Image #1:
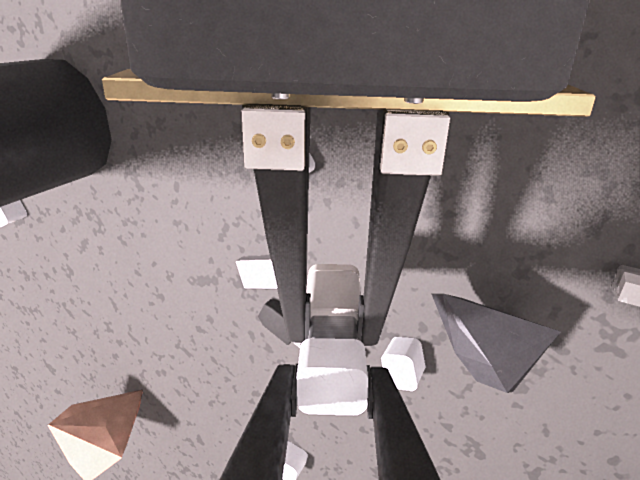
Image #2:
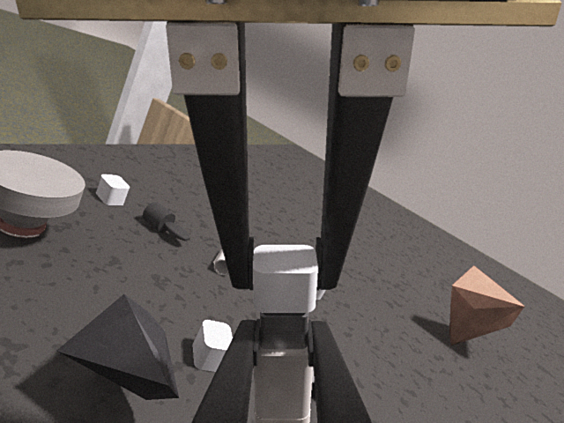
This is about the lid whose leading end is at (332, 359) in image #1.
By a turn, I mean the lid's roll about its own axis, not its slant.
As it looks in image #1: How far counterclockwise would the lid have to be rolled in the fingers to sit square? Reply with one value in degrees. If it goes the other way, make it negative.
0.0
